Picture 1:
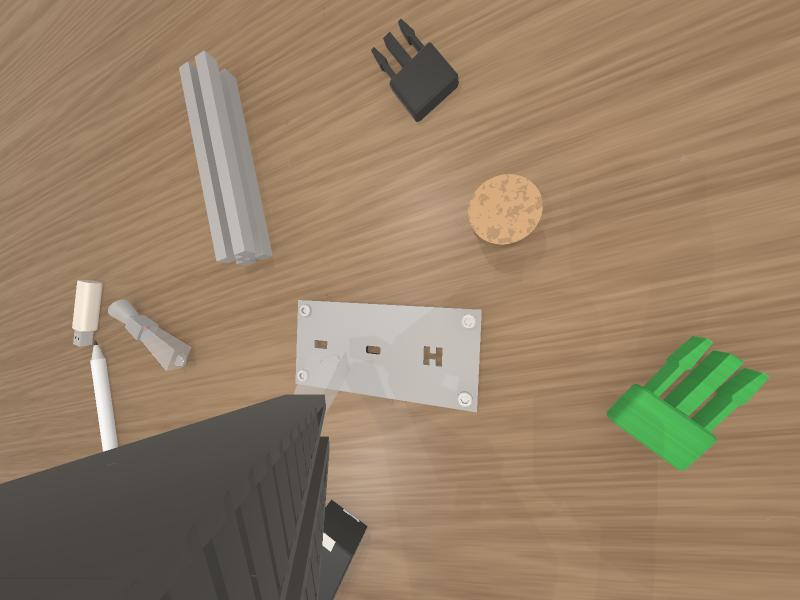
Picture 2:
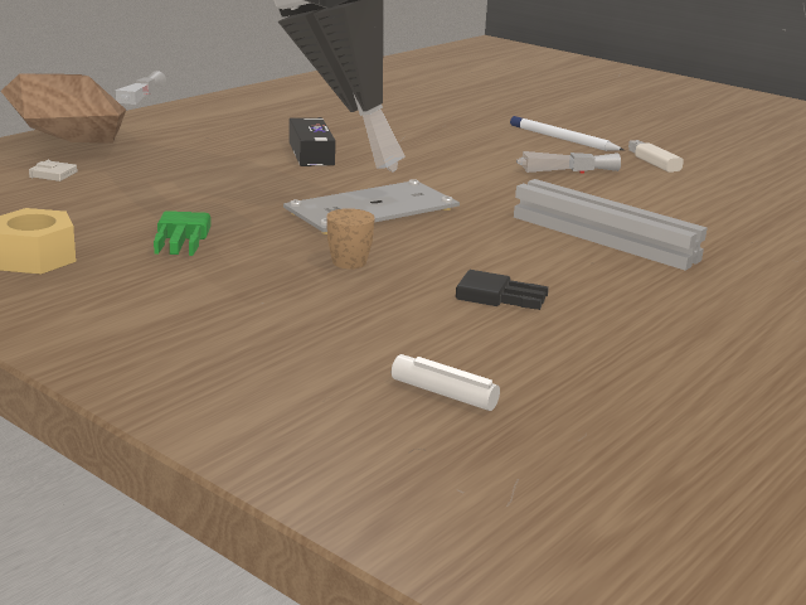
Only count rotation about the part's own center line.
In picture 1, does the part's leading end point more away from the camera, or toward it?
away
